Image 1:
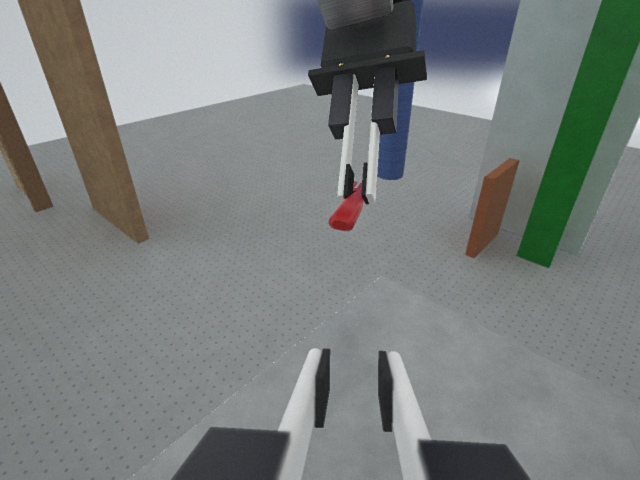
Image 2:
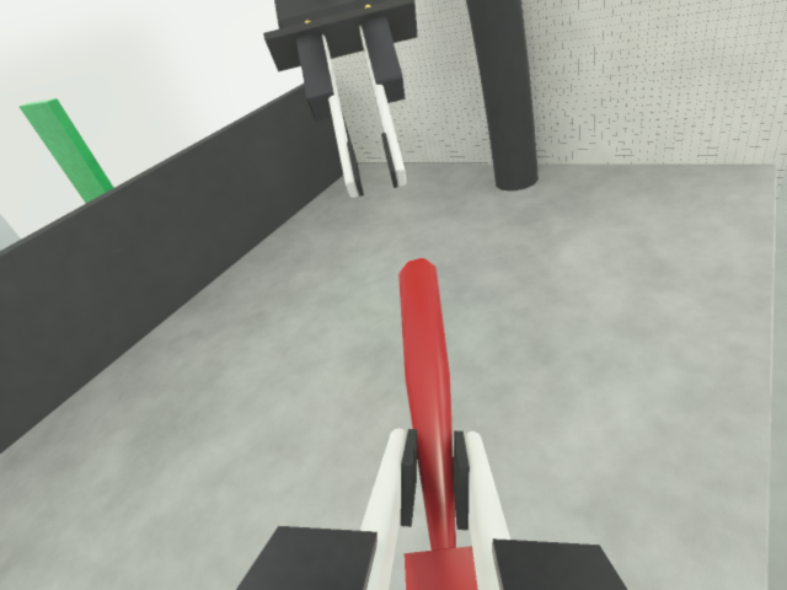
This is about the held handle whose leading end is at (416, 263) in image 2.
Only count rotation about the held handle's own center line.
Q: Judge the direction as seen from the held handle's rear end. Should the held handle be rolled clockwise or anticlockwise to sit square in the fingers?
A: Clockwise
